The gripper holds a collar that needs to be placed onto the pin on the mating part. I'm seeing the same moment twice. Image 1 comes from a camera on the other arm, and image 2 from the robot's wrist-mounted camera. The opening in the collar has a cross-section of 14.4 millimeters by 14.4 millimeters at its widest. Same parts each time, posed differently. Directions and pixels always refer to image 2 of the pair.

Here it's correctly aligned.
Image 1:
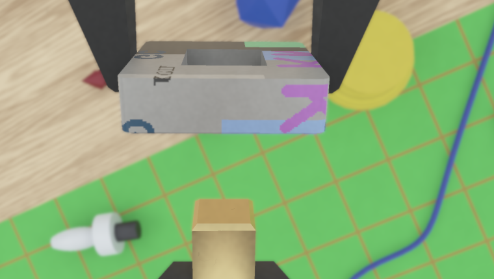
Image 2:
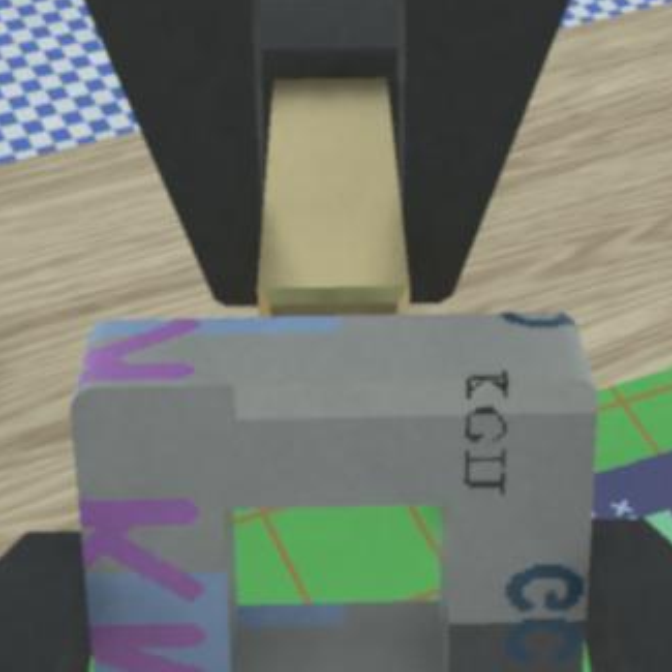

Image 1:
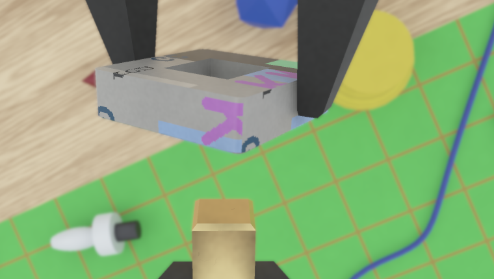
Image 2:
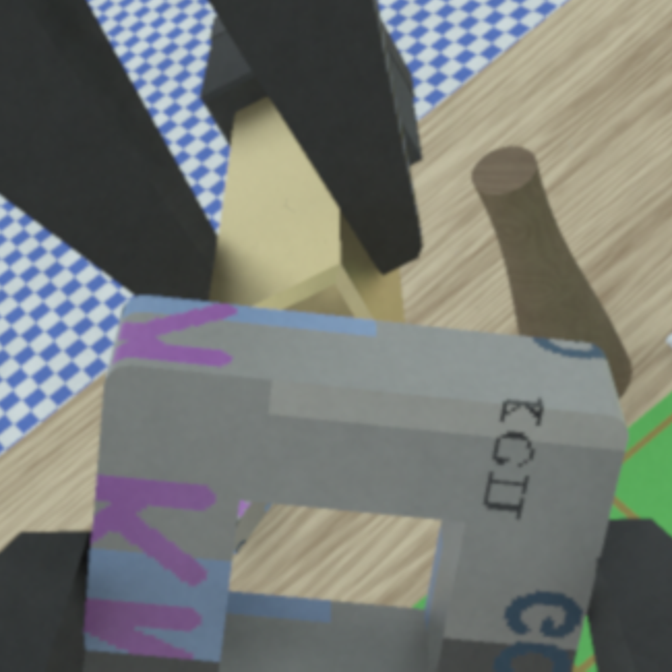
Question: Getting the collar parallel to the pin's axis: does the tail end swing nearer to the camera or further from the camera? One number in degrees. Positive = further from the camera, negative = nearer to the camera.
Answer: -2
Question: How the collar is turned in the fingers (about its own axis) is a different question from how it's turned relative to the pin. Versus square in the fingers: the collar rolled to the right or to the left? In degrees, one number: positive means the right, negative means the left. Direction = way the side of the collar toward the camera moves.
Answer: 8
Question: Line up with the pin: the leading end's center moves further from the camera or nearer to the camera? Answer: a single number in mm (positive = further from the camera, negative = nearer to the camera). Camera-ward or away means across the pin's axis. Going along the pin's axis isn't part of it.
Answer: -1.4
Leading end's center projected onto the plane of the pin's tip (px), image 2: [336, 376]
